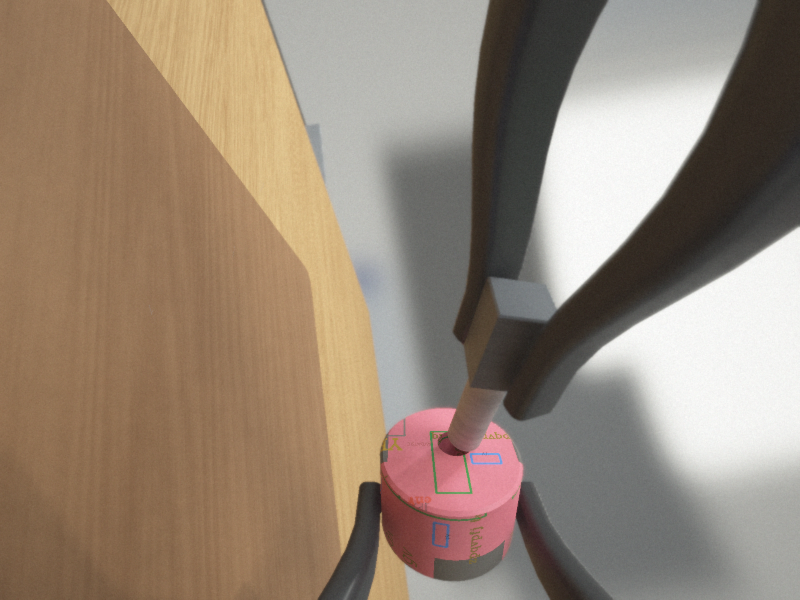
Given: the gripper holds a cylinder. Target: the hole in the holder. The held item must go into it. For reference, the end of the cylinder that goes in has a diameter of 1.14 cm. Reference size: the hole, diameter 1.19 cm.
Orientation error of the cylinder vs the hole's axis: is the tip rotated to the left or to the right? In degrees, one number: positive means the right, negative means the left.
-11
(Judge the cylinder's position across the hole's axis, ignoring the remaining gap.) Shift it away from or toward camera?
Away
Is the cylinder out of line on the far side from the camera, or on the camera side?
On the camera side, 1 mm.
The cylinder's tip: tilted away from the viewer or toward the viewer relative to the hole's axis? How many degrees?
away, 13 deg
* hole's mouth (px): [454, 443]
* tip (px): [464, 435]
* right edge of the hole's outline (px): [472, 445]
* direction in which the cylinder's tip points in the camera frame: [-0.15, 0.77, 0.62]
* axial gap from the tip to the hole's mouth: 5 mm
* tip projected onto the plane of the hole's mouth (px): [463, 446]
